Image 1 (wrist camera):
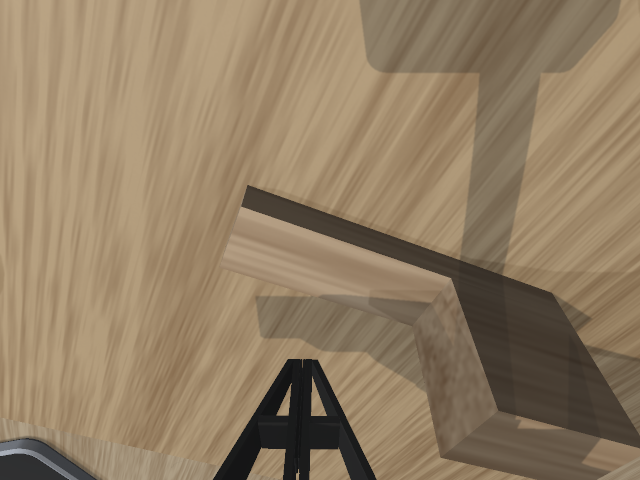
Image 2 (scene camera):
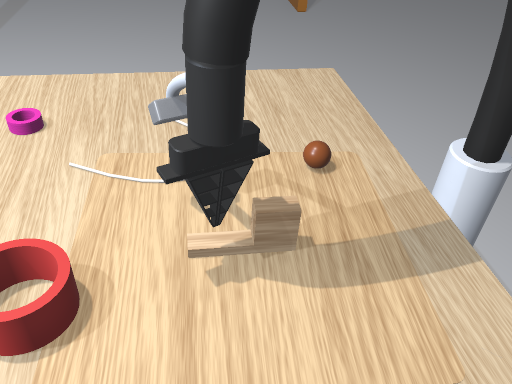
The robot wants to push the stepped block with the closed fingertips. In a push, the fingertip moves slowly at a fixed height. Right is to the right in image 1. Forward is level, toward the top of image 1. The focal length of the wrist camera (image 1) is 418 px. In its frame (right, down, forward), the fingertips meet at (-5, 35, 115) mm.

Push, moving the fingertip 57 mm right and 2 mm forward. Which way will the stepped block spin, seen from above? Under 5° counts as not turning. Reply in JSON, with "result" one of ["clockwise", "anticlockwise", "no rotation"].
{"result": "clockwise"}

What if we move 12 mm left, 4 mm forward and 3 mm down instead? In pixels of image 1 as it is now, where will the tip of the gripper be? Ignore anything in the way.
(260, 347)
